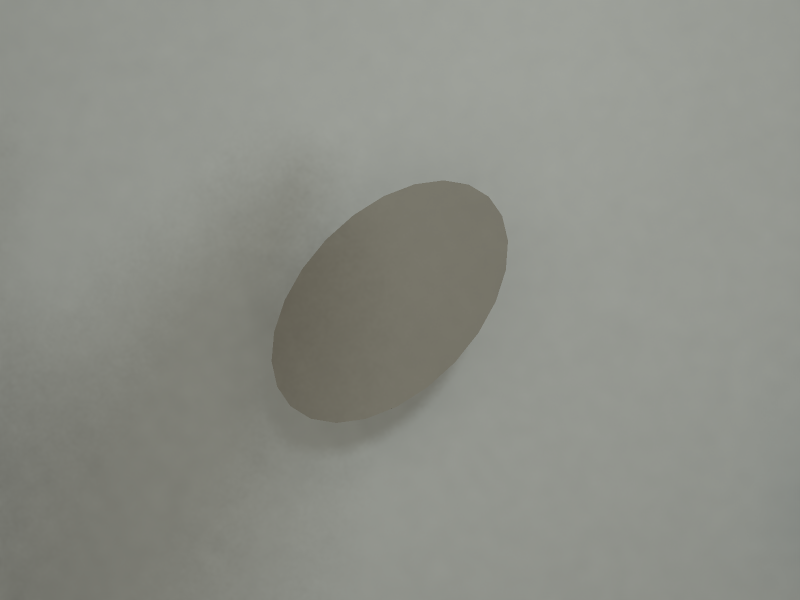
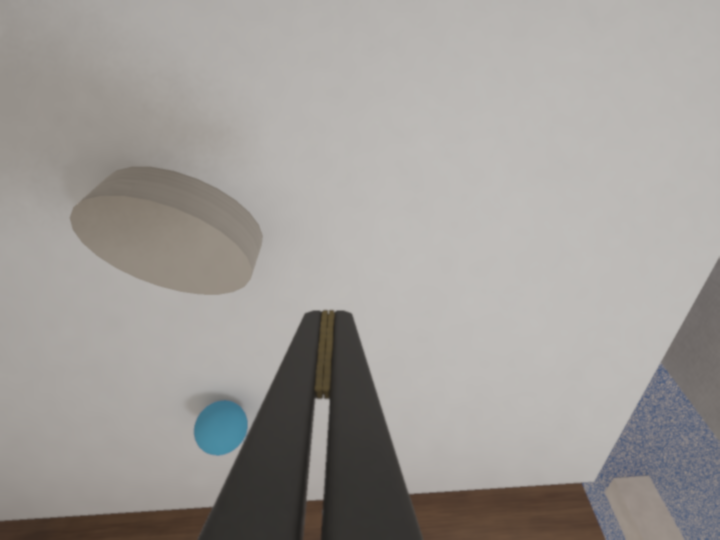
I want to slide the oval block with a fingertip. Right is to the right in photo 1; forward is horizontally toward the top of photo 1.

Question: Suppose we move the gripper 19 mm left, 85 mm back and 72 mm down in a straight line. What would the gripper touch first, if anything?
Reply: Nothing
